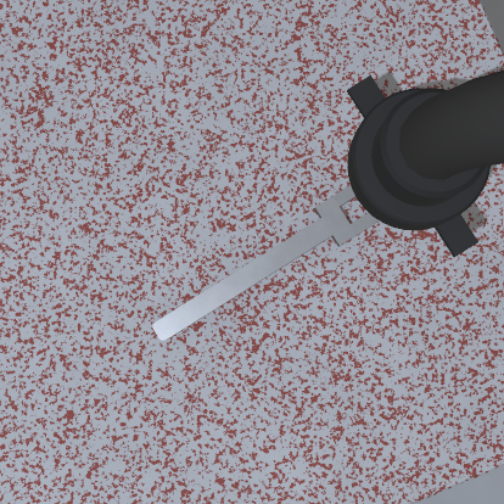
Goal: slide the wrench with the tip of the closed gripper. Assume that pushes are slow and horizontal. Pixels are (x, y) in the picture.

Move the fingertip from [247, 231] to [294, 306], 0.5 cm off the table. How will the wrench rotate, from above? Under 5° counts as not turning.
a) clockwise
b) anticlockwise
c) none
b
